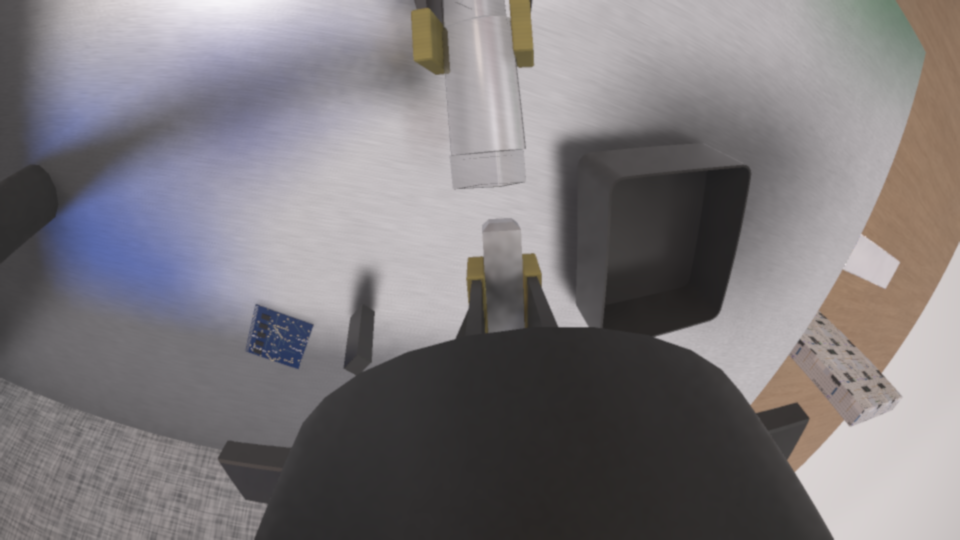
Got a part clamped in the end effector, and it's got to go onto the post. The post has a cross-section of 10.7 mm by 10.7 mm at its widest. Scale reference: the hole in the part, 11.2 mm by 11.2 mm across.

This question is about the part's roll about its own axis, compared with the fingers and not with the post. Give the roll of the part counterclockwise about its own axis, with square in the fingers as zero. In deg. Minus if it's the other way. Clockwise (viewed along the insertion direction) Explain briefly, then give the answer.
Across its leading end, its midline runs from [466, 186] to [515, 184]
Square in the fingers, that would run from [462, 187] to [518, 183]
So it's rolled about 23° clockwise
=> -23
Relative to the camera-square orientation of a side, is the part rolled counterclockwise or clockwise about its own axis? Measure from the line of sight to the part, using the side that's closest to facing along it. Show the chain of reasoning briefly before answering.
Across its leading end, its midline runs from [466, 186] to [515, 184]
Square to the camera, that would run from [462, 187] to [518, 183]
So it's rolled about 30° clockwise
=> clockwise
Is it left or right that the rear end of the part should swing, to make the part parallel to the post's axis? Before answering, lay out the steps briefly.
Leading end at [490, 185]
50 mm back along its center line: [474, 16]
If it were straight, that would be at [478, 13]
The difference has a component of 4.8 px left
At about 3.55 px/mm, that's 4.8 / 3.55 = 1.4 mm
Its rear end leans asin(1.4 / 50) = 2° that way, so its leading end points right
=> right
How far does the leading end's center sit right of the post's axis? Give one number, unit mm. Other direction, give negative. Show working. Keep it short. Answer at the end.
Leading end at [490, 185], post at [500, 220]
Gap along the axis ≈ 10.2 mm
Pushed straight on, it lands at [492, 220]
Its miss has a component of 8.1 px left
Scale that way ≈ 3.49 px/mm
Offset = 8.1 / 3.49 = 2.3 mm
=> -2.3
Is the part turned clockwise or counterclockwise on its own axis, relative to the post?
clockwise
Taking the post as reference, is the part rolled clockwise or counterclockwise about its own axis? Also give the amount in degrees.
31° clockwise
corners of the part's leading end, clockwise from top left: [451, 189], [480, 184], [527, 181], [501, 186]
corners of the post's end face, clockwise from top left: [488, 219], [511, 217], [513, 221], [488, 223]
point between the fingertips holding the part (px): [478, 63]
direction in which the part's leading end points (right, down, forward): [0.09, 0.96, 0.26]
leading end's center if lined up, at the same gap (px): [498, 185]
